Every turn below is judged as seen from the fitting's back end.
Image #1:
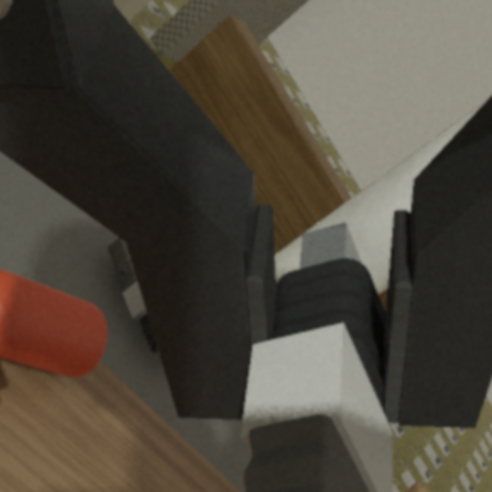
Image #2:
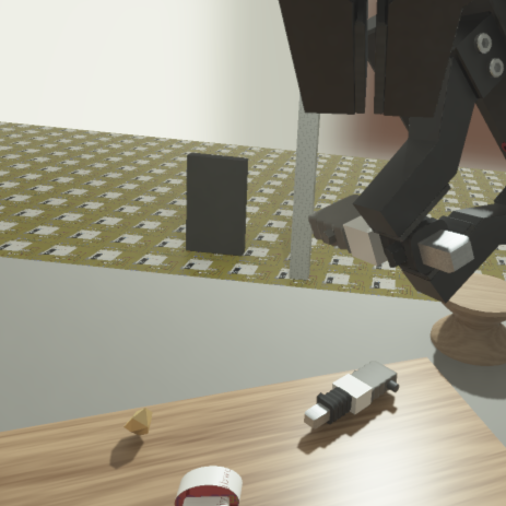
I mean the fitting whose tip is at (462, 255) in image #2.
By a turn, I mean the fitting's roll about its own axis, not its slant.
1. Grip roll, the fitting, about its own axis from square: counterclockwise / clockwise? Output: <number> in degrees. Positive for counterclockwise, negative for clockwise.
20

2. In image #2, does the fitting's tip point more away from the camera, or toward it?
Toward

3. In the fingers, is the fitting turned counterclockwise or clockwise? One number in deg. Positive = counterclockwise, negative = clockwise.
20
